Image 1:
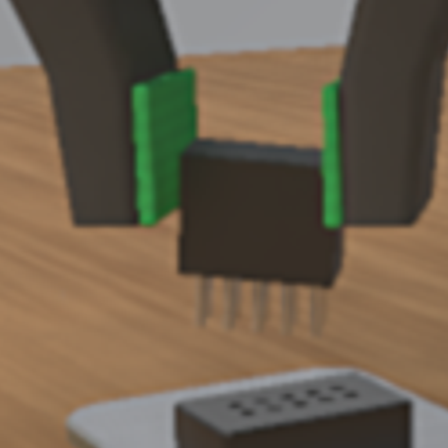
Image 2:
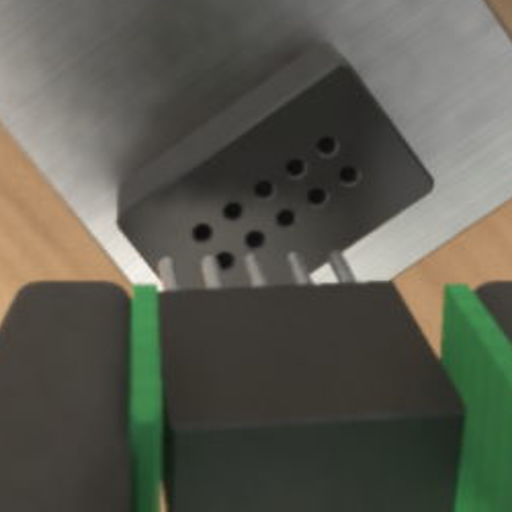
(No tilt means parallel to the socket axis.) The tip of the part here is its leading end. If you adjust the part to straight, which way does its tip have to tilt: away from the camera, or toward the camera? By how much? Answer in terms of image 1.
Toward the camera, 6 degrees
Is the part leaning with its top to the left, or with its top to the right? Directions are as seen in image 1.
Top to the right
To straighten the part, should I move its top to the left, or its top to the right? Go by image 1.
Top to the left
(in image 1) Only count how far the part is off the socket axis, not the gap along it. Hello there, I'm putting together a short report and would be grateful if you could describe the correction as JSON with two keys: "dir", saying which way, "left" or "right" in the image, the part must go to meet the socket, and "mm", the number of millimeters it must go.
{"dir": "right", "mm": 4}
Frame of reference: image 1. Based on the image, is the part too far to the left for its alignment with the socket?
Yes
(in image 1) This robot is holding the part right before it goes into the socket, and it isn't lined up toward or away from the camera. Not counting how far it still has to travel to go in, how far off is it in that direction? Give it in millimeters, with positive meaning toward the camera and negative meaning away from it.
+2 mm
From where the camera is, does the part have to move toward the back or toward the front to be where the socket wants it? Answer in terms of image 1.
back
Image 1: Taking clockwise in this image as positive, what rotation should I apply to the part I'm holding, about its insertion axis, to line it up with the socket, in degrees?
-37°
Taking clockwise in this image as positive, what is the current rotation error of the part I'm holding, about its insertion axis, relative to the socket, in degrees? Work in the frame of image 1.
+37°
